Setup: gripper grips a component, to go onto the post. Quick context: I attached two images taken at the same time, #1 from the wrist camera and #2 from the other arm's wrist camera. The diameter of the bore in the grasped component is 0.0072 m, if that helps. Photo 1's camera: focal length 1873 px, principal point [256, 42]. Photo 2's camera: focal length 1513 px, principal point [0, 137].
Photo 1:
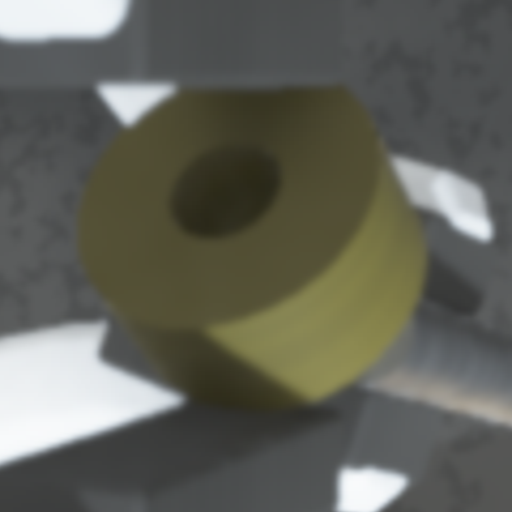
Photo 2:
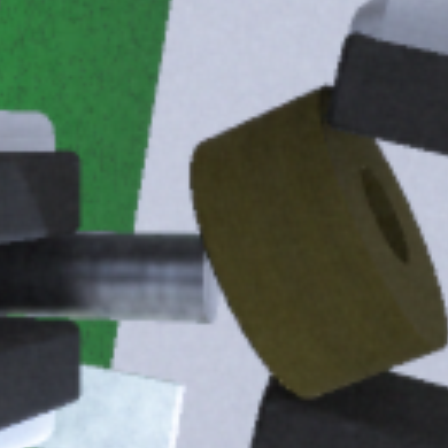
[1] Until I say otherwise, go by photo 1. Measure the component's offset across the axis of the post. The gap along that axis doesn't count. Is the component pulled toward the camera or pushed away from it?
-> pushed
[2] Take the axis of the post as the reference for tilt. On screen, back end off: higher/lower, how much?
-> Higher, 24°
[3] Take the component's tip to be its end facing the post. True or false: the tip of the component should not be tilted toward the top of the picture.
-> False
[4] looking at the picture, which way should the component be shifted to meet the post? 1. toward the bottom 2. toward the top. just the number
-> 1
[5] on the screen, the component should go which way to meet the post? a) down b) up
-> a
